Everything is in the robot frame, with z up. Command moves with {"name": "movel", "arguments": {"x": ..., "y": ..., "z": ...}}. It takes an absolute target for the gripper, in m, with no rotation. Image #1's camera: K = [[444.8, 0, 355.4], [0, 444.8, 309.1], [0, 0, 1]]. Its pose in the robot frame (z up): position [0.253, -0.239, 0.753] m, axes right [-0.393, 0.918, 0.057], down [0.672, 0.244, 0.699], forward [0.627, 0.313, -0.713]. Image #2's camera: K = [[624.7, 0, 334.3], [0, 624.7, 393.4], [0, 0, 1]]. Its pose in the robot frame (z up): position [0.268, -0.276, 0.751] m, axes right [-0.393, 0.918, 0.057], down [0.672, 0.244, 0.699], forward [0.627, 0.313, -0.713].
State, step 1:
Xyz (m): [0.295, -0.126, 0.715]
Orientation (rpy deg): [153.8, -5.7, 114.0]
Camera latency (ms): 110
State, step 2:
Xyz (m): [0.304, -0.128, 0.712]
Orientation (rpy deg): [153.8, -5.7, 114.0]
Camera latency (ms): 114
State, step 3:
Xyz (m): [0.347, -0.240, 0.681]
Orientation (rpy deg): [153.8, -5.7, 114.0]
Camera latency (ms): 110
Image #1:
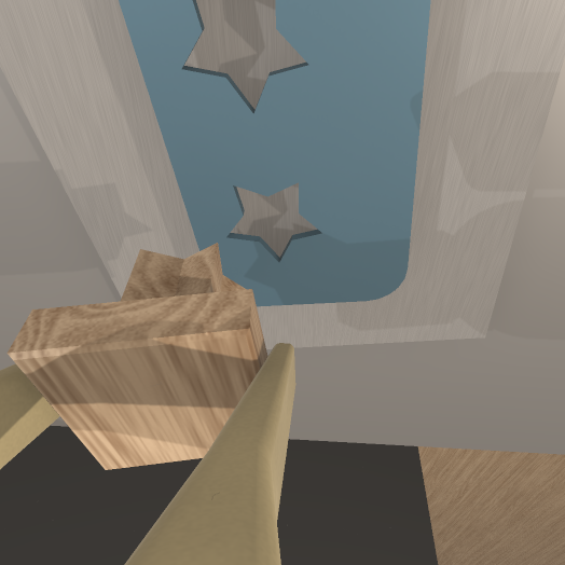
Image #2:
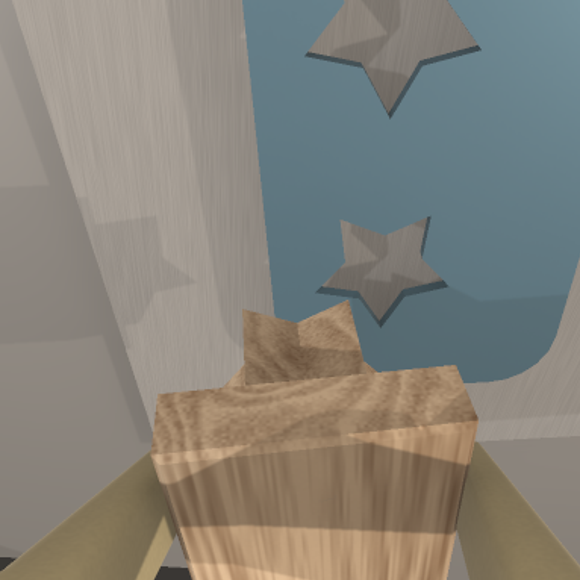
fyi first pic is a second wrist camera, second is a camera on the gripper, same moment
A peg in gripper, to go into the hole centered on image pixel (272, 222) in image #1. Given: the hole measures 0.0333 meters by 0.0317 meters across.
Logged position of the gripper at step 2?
[0.304, -0.128, 0.712]
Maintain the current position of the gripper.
{"name": "movel", "arguments": {"x": 0.347, "y": -0.240, "z": 0.681}}
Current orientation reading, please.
[153.8, -5.7, 114.0]
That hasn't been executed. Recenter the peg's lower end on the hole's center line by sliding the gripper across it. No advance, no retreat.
{"name": "movel", "arguments": {"x": 0.338, "y": -0.221, "z": 0.681}}
